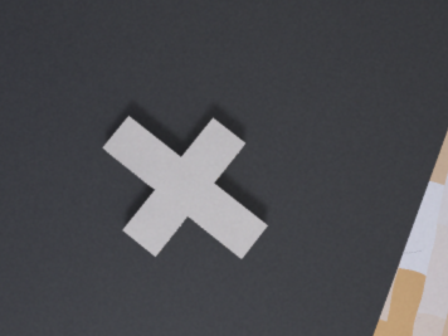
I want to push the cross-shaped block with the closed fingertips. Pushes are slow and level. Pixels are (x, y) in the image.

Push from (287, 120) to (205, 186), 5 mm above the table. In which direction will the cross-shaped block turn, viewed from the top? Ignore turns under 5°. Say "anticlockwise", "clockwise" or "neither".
neither
